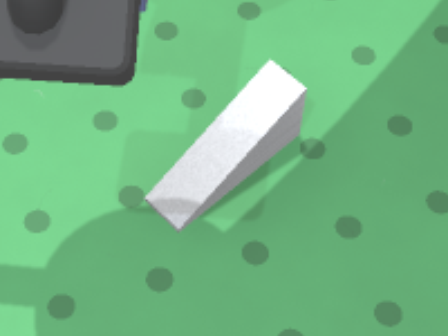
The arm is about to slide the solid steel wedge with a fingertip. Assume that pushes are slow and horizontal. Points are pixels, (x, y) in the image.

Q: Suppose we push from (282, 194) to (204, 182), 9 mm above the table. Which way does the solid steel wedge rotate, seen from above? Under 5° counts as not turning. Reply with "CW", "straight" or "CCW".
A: CW

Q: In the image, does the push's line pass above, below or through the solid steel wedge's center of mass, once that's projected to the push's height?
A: Below it

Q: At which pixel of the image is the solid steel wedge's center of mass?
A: (242, 138)

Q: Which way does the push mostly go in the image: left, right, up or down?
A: left
